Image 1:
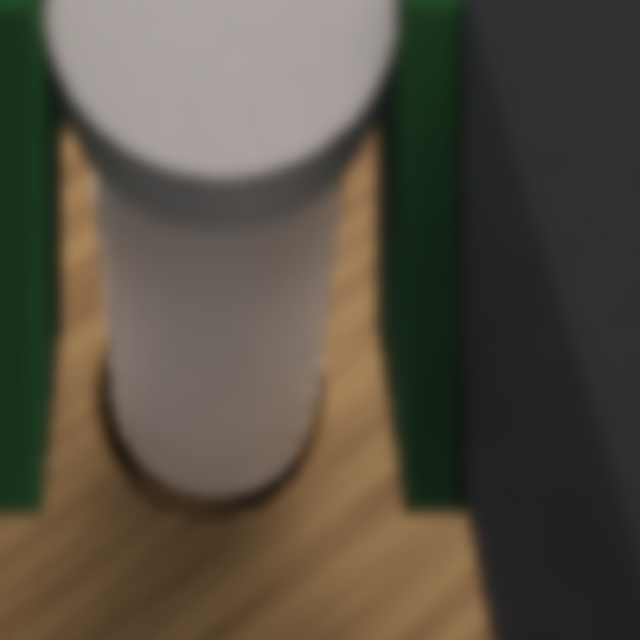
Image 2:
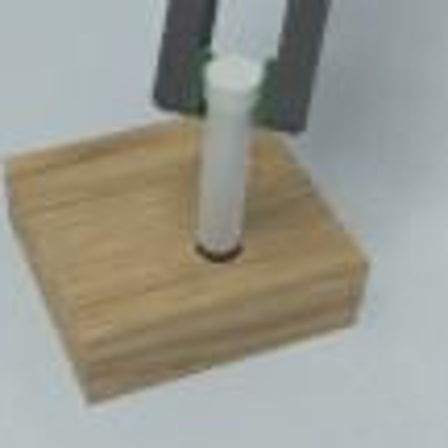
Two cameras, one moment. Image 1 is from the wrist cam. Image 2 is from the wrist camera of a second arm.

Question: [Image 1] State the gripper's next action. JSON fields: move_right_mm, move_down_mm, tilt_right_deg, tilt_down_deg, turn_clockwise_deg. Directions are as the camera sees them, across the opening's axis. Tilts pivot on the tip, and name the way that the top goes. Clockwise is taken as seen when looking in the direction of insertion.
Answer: {"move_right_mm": -0.4, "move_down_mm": -0.2, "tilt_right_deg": 0, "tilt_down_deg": -1, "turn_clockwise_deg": 0}
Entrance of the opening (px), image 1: [209, 393]
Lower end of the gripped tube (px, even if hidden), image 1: [215, 386]
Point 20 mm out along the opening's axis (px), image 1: [209, 282]
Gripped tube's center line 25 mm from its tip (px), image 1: [217, 246]
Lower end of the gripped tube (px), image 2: [218, 240]
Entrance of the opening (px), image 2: [218, 245]
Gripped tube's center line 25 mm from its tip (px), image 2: [224, 172]
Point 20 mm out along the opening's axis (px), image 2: [223, 193]
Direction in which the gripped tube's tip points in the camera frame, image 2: [-0.04, 0.67, 0.74]
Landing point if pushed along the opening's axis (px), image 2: [217, 245]
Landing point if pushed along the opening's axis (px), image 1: [215, 396]
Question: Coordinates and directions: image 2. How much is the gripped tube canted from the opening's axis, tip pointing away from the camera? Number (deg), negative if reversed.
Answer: -1
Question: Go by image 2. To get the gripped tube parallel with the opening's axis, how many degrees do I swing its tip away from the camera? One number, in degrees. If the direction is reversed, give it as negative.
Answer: 1
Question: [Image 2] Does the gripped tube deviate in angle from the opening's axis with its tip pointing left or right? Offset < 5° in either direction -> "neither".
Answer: neither
